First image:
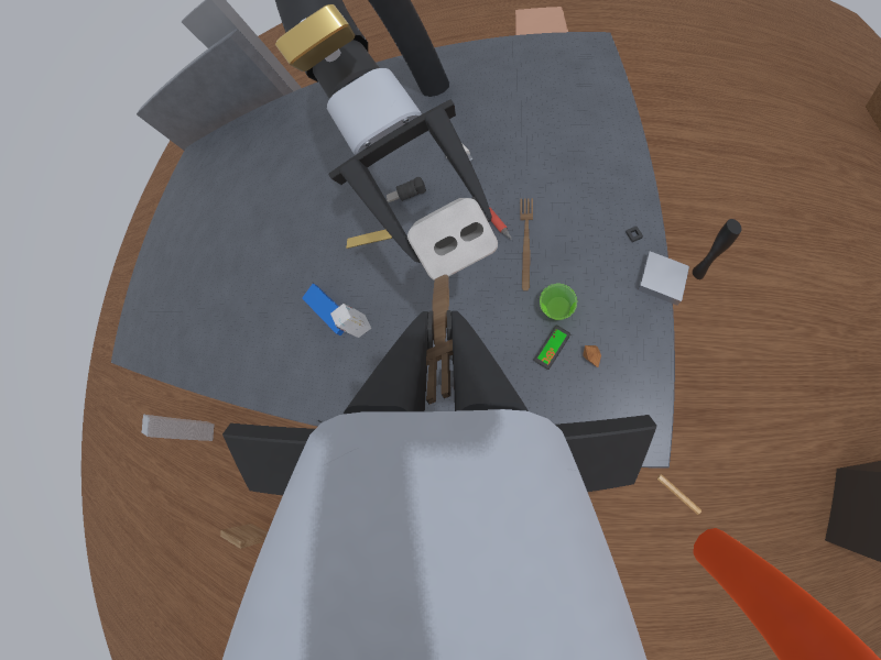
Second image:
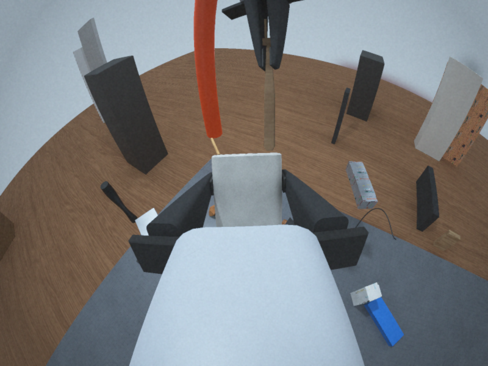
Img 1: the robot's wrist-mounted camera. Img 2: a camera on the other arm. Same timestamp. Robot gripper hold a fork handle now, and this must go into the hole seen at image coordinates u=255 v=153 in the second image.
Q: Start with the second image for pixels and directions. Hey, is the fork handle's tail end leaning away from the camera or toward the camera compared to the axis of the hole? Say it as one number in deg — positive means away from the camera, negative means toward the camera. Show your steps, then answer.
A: If it were straight, the fork handle would be seen about 90° from end-on
It's seen about 91° from end-on
Its tail end leans 91 - 90 = 1° away from the camera, so its leading end points toward the camera
=> 1

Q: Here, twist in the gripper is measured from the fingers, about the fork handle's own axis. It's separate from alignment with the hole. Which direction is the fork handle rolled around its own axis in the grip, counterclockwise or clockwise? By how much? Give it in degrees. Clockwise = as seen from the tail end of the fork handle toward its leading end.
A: counterclockwise, 24°

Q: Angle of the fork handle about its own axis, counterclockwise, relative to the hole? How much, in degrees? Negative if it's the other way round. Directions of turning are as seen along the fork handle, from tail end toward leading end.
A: -3

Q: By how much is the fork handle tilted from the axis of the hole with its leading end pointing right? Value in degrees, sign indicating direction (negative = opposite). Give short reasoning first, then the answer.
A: Leading end at [269, 150]
50 mm back along its center line: [269, 99]
If it were straight, that would be at [267, 98]
The difference has a component of 2.1 px right
At about 1.05 px/mm, that's 2.1 / 1.05 = 2.0 mm
Its tail end leans asin(2.0 / 50) = 2° that way, so its leading end points left
=> -2

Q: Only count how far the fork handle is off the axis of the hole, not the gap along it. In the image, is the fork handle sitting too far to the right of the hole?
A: Yes

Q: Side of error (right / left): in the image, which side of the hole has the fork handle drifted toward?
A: Right
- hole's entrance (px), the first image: [445, 245]
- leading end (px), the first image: [441, 277]
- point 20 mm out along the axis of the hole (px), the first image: [446, 250]
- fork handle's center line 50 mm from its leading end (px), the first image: [440, 300]
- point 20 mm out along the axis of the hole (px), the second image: [254, 130]
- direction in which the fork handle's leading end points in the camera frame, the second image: [-0.01, 0.99, 0.15]
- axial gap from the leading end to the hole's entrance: 2.3 mm
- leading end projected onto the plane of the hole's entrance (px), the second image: [269, 152]
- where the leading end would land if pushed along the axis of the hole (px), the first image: [441, 276]
